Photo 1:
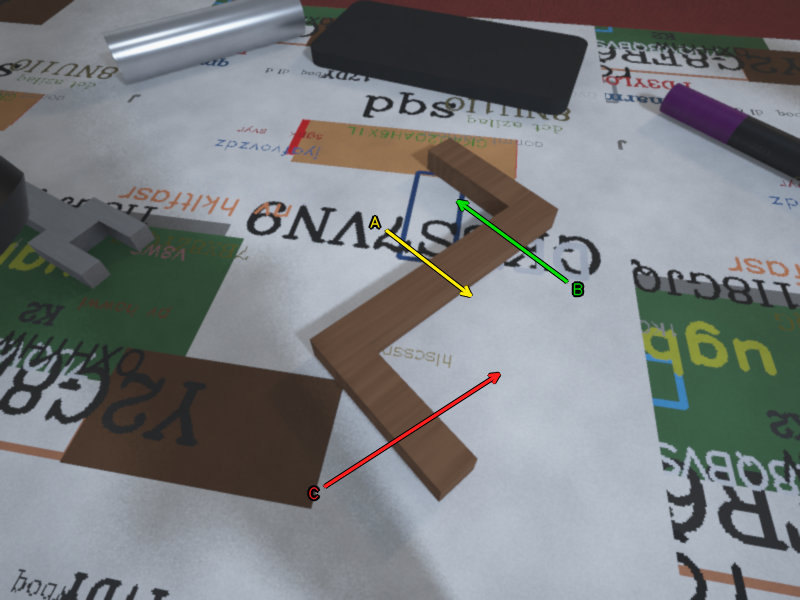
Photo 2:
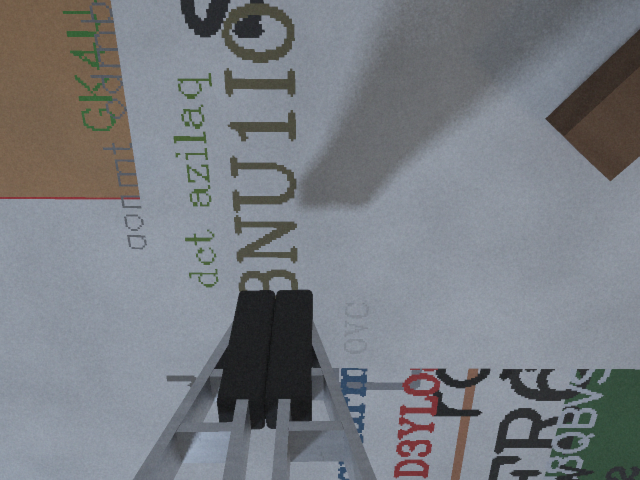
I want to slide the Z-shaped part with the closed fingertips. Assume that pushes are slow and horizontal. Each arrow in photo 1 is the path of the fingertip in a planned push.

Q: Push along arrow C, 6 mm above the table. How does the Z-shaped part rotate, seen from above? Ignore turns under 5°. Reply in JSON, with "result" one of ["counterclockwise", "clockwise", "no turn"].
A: {"result": "counterclockwise"}
